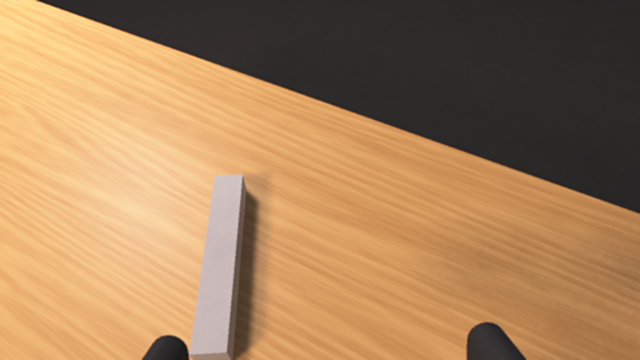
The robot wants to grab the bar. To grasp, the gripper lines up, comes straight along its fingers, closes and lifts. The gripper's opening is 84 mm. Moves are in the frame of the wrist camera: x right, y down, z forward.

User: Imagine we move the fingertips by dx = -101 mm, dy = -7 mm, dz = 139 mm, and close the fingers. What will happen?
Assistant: A finger hits the bar on the way in.

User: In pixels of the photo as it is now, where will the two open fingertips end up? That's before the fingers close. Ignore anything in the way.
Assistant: (94, 258) and (228, 252)

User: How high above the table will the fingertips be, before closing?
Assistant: 12 mm

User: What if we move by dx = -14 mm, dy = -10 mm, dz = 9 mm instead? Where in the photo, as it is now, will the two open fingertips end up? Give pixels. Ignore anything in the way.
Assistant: (155, 322) and (414, 311)

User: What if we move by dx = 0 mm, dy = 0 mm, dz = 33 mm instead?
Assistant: (216, 327) and (436, 318)

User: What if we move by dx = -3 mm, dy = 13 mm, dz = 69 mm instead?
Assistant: (229, 329) and (409, 321)
